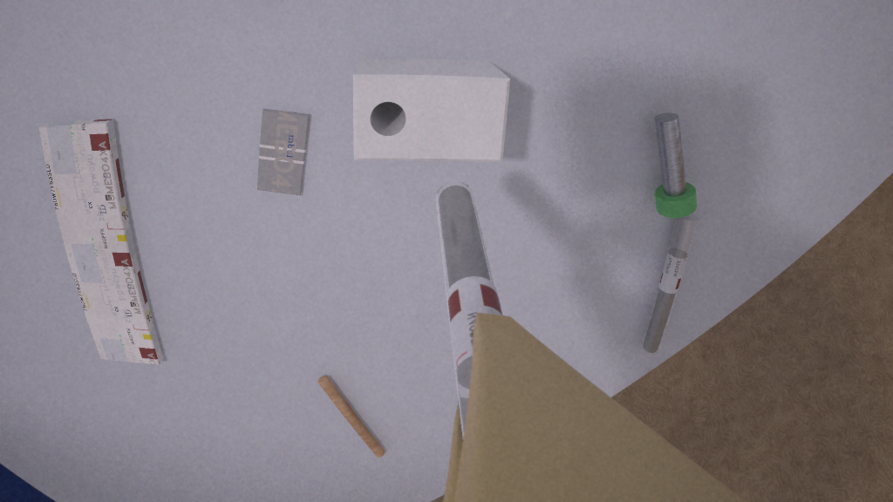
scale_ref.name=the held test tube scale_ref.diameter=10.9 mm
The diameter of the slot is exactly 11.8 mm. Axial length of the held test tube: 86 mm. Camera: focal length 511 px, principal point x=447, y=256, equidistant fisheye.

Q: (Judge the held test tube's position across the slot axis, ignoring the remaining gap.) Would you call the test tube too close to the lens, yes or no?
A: No

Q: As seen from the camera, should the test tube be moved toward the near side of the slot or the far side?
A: near

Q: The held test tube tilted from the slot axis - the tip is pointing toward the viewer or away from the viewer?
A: Toward

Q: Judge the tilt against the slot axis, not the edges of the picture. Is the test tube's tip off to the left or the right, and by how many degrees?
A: The right, 2°

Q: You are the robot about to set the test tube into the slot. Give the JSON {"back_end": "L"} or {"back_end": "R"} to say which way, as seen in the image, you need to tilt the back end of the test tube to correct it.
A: {"back_end": "R"}

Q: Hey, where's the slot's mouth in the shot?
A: x=388, y=119

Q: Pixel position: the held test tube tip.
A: x=454, y=196

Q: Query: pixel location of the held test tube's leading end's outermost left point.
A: x=437, y=199

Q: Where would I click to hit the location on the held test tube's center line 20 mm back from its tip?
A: x=461, y=236

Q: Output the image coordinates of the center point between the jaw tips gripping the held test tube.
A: x=480, y=367

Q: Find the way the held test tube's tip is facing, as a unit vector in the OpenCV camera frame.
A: [-0.08, -0.59, 0.80]

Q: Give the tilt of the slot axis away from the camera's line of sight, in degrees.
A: 15

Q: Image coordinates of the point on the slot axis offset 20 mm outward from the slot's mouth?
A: x=387, y=136

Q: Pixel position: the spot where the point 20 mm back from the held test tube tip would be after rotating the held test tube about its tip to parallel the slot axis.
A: x=463, y=229

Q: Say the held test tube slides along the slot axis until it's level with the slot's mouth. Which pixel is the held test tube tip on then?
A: x=443, y=158
